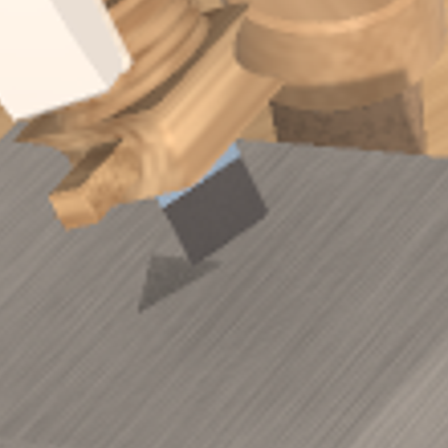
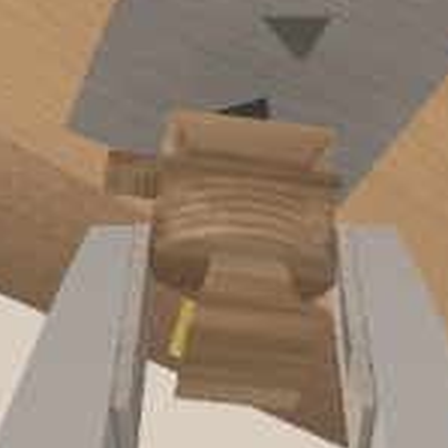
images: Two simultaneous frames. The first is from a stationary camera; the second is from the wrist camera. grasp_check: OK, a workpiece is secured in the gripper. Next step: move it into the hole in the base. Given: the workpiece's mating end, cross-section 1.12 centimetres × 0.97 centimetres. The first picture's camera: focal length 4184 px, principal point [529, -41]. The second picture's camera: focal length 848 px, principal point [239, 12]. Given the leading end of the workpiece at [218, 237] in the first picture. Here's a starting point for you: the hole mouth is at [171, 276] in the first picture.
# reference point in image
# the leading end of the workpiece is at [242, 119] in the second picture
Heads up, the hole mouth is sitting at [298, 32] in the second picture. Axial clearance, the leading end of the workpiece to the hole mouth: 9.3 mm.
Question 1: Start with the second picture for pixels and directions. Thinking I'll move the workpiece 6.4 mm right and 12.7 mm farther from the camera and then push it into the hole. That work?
Not yet. That move goes the wrong way. Tilt the workpiece's tail end 8° left and 7° farther from the camera, pivoting on its tip. Twist it 13° clockwise, as seen from its tail end. Move the workpiece 6.4 mm right and 12.7 mm closer to the camera. Then guide it straight in.
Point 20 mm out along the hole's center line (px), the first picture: [105, 140]
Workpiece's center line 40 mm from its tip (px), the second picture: [243, 323]
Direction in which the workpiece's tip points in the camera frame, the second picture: [0.00, -0.53, 0.85]
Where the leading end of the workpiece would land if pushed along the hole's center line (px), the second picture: [250, 81]
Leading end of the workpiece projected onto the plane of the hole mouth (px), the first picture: [248, 301]
